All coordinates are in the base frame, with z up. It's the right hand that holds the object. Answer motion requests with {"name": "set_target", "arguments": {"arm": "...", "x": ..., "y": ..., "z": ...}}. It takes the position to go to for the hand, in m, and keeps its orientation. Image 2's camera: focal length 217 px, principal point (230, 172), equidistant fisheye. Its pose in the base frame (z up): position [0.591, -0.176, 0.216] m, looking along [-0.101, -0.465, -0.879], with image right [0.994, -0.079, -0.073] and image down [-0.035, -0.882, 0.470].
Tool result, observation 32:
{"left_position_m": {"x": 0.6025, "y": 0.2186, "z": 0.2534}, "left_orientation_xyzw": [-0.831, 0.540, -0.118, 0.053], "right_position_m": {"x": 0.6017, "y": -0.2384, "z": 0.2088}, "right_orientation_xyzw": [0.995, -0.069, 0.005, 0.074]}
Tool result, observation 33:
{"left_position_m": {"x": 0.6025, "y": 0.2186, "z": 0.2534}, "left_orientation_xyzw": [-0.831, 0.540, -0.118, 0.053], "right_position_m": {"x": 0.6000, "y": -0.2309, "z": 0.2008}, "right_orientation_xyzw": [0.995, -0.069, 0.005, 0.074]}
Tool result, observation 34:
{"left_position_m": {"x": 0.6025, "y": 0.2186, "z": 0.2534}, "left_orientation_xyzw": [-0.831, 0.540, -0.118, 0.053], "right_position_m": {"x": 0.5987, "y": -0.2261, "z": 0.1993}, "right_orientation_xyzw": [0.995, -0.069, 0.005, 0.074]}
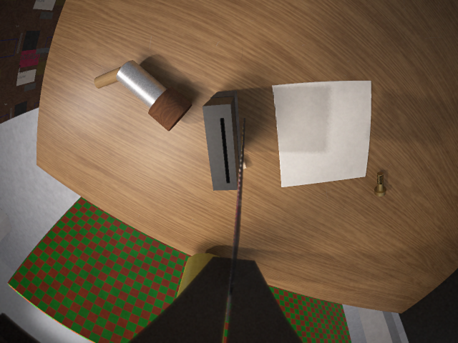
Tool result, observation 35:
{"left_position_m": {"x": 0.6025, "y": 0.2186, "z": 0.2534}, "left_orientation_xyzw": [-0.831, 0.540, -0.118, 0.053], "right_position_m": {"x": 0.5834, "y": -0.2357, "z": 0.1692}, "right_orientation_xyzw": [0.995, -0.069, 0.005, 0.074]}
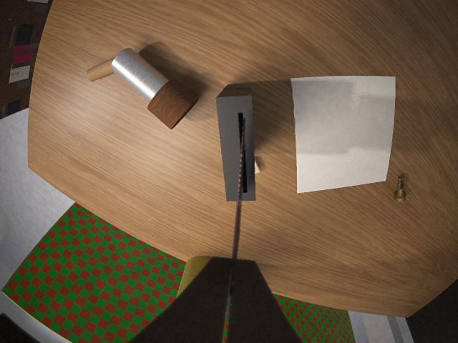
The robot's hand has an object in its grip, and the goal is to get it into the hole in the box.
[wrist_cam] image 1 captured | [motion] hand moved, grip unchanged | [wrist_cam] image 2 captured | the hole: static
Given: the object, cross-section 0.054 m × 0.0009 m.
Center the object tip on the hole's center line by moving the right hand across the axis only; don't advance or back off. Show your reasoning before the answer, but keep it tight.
Now at {"x": 0.5834, "y": -0.2357, "z": 0.1692}
Move by {"x": 0.0012, "y": 0.0001, "z": 0.0000}
x: 0.5834 + 0.0012 = 0.5846
y: -0.2357 + 0.0001 = -0.2356
z: 0.1692 + 0.0000 = 0.1692
Final answer: {"name": "set_target", "arguments": {"arm": "right", "x": 0.5846, "y": -0.2356, "z": 0.1692}}
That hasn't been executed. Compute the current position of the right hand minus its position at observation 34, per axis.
{"x": -0.0153, "y": -0.0096, "z": -0.0301}
